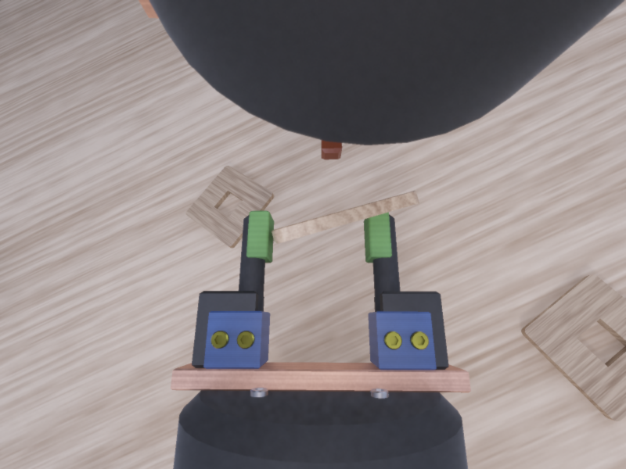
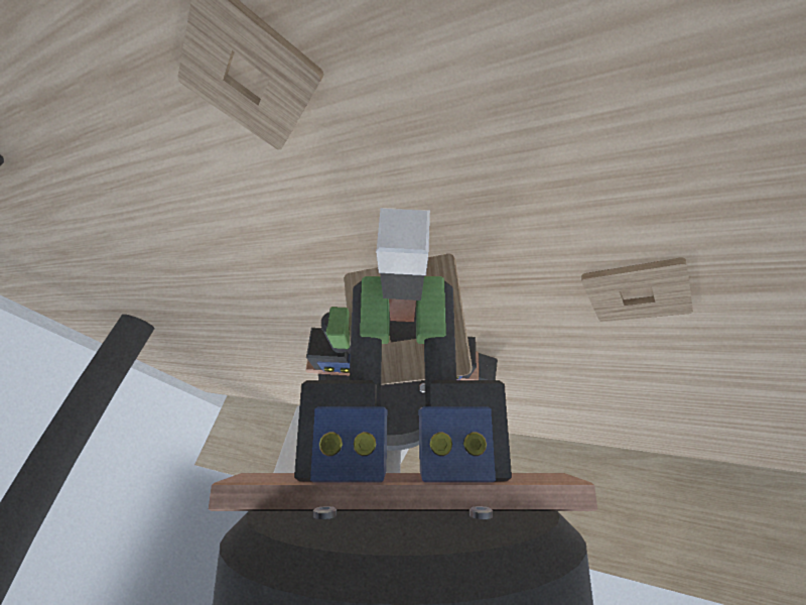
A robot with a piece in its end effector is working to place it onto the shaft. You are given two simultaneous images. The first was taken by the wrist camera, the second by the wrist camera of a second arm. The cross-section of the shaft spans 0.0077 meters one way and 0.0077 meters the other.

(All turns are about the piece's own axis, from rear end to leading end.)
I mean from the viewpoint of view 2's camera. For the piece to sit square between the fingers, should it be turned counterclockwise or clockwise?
Clockwise
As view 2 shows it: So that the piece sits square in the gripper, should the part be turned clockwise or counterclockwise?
Clockwise
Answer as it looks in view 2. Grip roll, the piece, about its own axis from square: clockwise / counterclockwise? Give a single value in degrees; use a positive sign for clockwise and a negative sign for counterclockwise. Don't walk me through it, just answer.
-11
